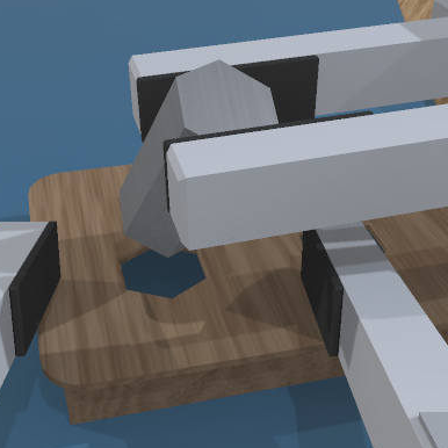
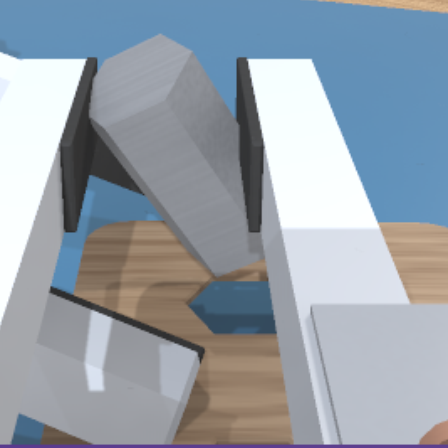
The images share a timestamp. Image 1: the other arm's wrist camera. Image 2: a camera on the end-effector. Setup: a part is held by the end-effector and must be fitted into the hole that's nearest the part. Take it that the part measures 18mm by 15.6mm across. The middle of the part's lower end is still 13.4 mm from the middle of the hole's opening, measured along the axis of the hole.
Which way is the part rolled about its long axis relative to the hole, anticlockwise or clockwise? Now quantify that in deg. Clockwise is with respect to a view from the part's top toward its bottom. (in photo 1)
1° anticlockwise
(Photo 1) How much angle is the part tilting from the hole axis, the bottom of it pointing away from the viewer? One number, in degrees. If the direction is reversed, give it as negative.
26
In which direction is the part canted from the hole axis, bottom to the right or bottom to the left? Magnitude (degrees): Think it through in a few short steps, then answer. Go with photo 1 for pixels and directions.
Bottom at [161, 214]
30 mm back along its center line: [221, 118]
If it were straight, that would be at [155, 61]
The difference has a component of 61.7 px to the right
At about 6.37 px/mm, that's 61.7 / 6.37 = 9.7 mm
Its top leans asin(9.7 / 30) = 19° that way, so its bottom points to the left
=> 19° left
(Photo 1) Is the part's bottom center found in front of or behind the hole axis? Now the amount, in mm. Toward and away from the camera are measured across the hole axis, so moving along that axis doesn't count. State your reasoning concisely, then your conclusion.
Photo 1: bottom at [161, 214], hole at [162, 267]
Photo 2: bottom at [238, 229], hole at [242, 301]
Let g be the gap along the axis, d the offset away from photo 1's camera, and s the offset to the right in photo 1
s ≈ 0.2 mm
In photo 1 it looks 9.9 mm out along the axis: 0.78 g + 0.62 d = 9.9
In photo 2 it looks -1.0 mm across the axis (right is positive): 1.0 d - 0.1 s = -1.0
Solving: g = 13.5 mm, d = -1.0 mm
=> 1.0 mm in front
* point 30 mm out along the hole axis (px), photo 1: [157, 132]
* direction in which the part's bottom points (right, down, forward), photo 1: [-0.34, 0.45, 0.83]
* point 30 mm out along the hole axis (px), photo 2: [247, 131]
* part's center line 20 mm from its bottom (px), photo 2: [178, 143]
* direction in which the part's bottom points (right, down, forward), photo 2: [0.46, 0.70, 0.55]
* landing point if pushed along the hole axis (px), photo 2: [236, 301]
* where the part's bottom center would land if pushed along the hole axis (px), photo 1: [164, 270]
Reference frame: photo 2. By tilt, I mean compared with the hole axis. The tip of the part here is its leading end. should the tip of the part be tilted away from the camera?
no
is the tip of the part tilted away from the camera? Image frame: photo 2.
yes
